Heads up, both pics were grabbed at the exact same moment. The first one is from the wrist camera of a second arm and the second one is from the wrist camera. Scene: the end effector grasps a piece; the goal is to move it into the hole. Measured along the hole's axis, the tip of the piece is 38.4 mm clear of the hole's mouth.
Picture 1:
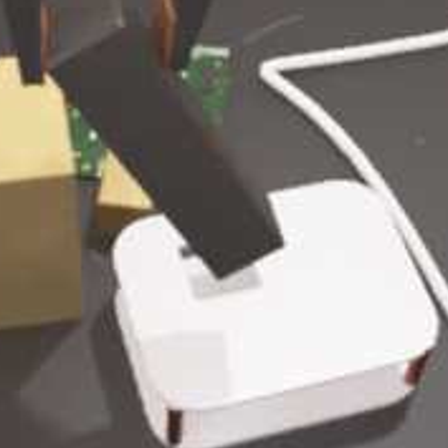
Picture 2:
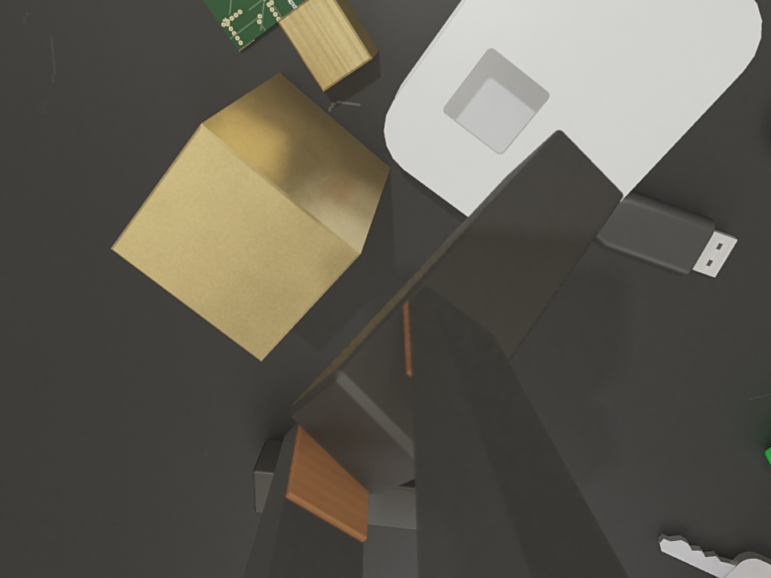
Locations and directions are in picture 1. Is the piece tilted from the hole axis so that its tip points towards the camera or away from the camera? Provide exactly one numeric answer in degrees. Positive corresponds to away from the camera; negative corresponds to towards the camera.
-2
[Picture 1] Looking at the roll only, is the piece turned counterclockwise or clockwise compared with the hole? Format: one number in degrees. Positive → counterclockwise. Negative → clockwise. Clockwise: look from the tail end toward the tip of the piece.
-3
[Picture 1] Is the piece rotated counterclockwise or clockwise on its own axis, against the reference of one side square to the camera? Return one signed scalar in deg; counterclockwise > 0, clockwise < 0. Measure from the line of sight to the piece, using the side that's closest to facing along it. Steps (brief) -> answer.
Across its tip, its midline runs from [215, 256] to [275, 224]
Square to the camera, that would run from [218, 261] to [273, 219]
So it's rolled about 15° clockwise
Final answer: -15
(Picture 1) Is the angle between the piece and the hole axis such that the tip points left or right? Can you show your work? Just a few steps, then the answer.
Tip at [245, 240]
50 mm back along its center line: [152, 119]
If it were straight, that would be at [262, 116]
The difference has a component of 110.0 px left
At about 4.24 px/mm, that's 110.0 / 4.24 = 25.9 mm
Its tail end leans asin(25.9 / 50) = 31° that way, so its tip points right
Final answer: right
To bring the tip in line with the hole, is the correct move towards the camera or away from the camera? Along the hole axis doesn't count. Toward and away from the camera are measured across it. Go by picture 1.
away
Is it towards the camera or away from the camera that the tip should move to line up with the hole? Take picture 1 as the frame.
away
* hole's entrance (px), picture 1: [219, 266]
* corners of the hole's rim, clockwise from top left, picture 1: [176, 245], [242, 231], [263, 287], [195, 302]
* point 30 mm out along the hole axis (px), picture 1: [225, 206]
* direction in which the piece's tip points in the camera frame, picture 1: [0.43, 0.64, 0.64]
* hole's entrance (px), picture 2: [495, 102]
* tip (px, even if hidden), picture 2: [563, 184]
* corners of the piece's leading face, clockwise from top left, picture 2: [511, 177], [561, 132], [620, 192], [564, 232]
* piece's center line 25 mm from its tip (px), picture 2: [516, 242]
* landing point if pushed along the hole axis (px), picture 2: [546, 143]
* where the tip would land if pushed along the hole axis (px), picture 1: [236, 315]
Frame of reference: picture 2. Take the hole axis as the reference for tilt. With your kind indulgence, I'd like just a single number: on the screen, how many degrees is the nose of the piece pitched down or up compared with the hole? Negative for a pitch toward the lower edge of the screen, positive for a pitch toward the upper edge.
+14°
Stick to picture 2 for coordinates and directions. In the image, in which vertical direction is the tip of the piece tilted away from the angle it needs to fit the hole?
Up
